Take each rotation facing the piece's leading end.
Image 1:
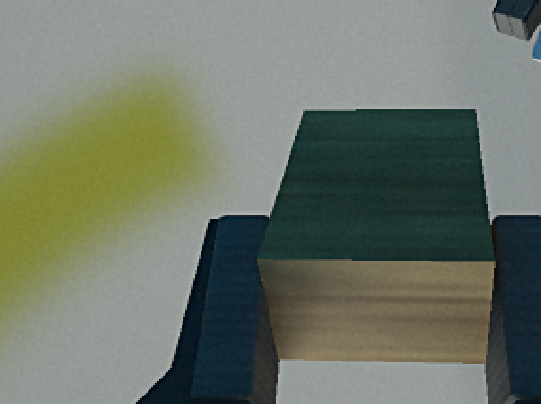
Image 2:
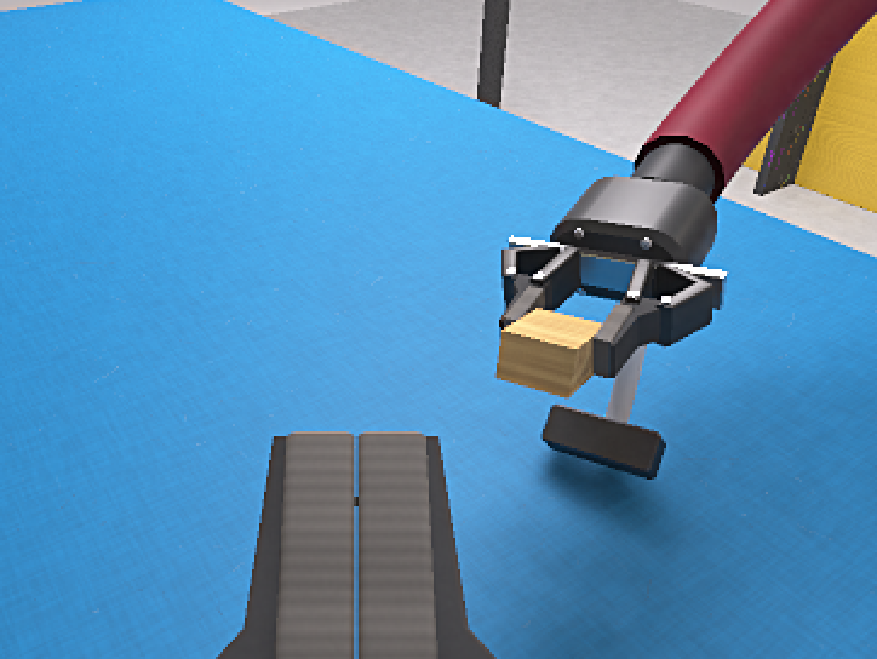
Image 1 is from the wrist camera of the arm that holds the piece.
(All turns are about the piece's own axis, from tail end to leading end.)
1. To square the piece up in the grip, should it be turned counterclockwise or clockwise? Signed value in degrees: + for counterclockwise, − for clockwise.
+2.3
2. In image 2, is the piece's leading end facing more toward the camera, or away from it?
toward
